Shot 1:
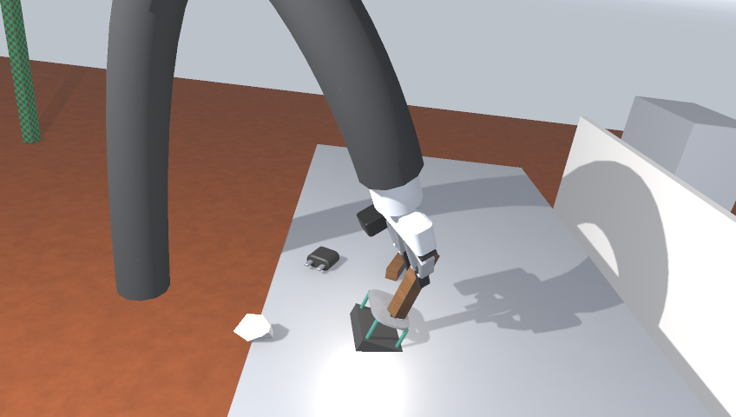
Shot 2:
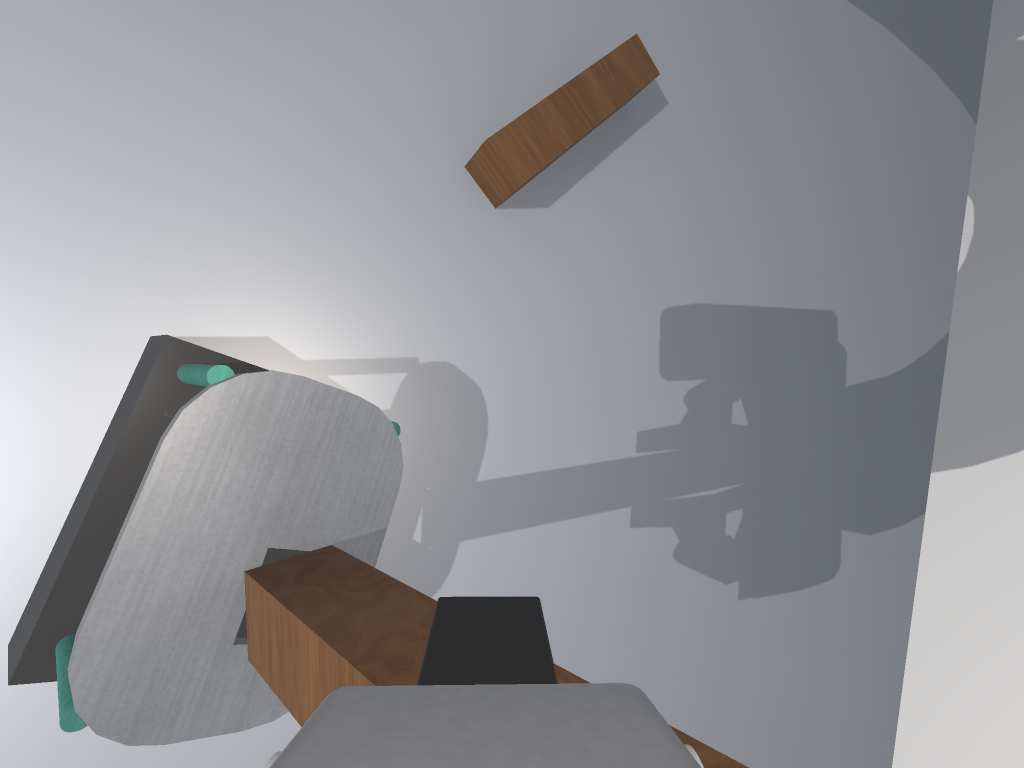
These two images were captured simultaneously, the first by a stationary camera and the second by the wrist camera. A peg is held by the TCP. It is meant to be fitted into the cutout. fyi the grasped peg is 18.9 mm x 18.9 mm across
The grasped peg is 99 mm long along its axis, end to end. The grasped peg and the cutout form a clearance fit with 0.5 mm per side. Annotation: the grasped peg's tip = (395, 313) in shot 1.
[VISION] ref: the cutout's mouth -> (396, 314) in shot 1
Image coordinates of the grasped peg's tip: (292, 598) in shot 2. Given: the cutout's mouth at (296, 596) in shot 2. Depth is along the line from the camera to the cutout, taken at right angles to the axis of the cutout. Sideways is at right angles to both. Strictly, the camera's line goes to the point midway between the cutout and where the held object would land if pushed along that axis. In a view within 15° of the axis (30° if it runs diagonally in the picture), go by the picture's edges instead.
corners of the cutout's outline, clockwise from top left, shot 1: (388, 307), (401, 311), (404, 321), (390, 316)
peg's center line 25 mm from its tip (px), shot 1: (404, 298)
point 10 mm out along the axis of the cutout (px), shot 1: (399, 308)
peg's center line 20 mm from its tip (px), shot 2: (333, 632)
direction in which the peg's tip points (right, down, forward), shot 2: [-0.73, 0.00, 0.69]
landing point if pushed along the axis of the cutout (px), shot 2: (291, 597)
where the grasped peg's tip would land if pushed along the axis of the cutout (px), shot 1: (395, 314)
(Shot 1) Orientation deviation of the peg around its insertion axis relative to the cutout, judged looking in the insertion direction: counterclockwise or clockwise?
counterclockwise
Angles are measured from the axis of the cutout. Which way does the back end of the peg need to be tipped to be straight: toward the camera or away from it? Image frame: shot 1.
The back end needs to be tipped toward the camera.
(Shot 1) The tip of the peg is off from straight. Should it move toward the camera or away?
away
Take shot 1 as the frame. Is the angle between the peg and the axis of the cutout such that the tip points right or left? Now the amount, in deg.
1° right
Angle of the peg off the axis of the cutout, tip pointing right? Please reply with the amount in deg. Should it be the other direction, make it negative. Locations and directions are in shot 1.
1
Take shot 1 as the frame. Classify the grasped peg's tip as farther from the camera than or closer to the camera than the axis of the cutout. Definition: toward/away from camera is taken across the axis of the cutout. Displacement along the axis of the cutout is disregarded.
closer
